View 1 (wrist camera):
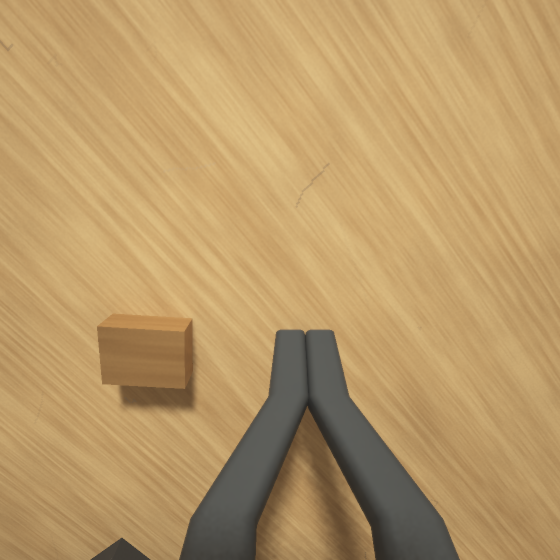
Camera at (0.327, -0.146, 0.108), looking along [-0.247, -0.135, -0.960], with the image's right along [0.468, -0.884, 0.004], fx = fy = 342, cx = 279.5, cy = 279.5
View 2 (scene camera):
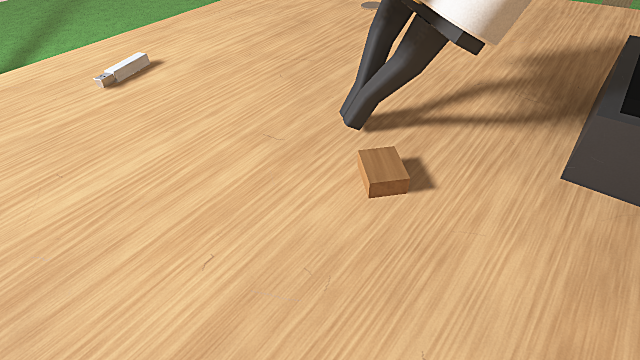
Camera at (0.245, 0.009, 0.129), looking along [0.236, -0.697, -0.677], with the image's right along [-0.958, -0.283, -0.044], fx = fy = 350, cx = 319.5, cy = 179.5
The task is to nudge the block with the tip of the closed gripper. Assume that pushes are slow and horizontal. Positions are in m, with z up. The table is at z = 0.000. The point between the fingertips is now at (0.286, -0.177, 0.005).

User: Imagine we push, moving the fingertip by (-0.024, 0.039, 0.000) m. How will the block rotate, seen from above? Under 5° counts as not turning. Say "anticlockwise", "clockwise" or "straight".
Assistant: straight
